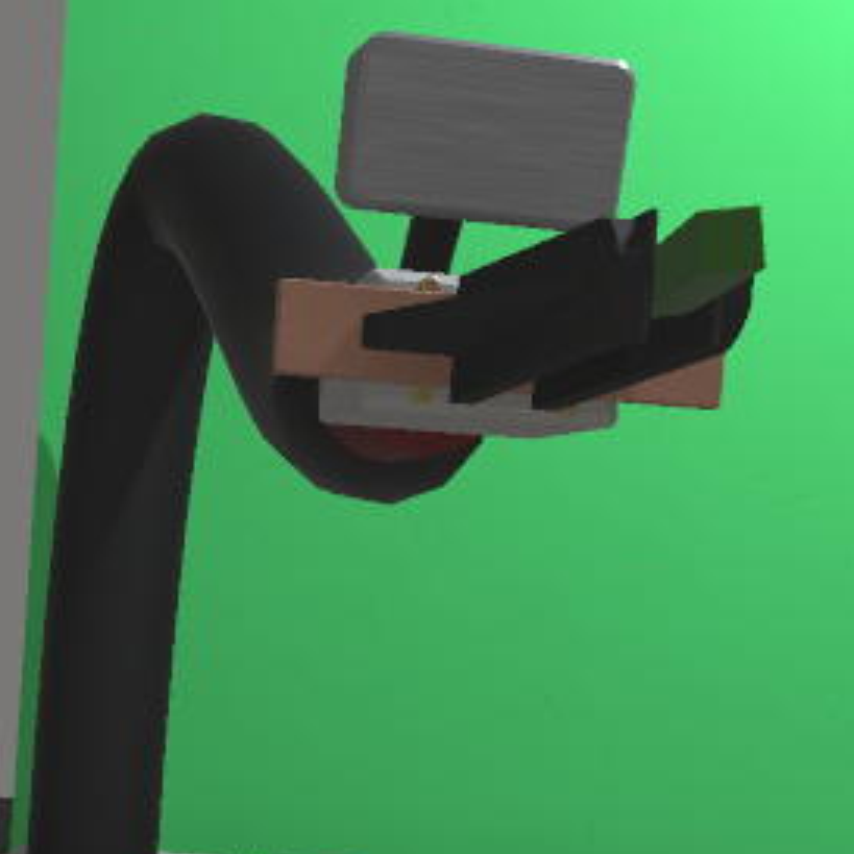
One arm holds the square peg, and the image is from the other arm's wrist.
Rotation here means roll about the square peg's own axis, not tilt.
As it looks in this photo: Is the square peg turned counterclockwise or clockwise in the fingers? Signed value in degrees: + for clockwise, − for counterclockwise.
-9
